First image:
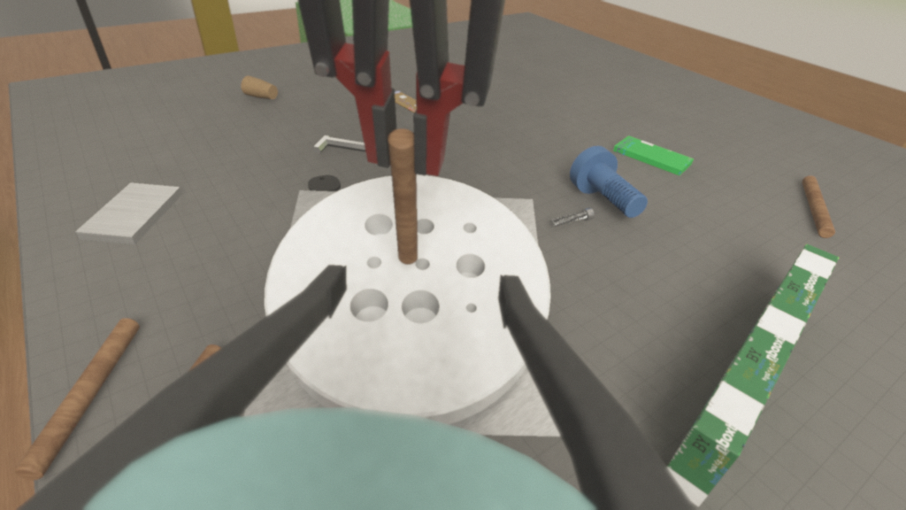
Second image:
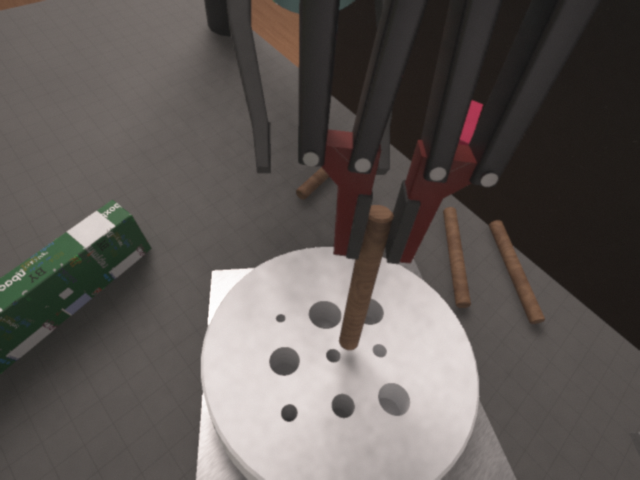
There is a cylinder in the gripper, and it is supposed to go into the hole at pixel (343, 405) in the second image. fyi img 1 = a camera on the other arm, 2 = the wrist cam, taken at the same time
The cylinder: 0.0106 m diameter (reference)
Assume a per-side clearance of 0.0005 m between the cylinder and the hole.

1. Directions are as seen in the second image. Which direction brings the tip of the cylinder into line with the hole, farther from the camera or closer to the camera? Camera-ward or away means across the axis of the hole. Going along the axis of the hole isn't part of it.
Closer
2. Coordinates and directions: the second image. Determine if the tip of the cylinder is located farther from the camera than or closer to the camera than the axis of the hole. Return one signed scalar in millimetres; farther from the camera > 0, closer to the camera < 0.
28
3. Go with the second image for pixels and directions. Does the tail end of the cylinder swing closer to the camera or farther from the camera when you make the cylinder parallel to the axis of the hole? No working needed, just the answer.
Closer
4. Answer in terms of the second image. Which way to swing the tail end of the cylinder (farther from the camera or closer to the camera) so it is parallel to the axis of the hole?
Closer
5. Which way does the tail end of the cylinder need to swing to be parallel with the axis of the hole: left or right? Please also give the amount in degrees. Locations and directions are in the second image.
Right, 1°
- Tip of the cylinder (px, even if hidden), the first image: (408, 257)
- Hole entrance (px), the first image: (424, 226)
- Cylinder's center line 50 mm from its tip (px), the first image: (405, 196)
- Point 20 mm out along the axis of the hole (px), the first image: (424, 203)
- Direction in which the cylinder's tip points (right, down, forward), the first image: [-0.05, 0.53, 0.84]
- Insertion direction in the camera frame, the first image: [-0.05, 0.58, 0.82]
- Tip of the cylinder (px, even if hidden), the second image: (348, 342)
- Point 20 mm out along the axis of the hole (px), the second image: (349, 388)
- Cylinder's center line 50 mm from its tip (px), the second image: (363, 278)
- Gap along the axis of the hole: 9 mm
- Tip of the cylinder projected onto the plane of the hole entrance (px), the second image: (346, 350)
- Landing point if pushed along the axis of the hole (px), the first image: (408, 266)
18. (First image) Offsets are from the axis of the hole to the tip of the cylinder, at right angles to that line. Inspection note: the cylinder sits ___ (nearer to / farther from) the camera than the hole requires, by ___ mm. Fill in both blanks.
Nearer to, 28 mm
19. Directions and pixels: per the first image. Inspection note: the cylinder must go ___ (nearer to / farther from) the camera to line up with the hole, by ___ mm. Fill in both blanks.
Farther from, 28 mm
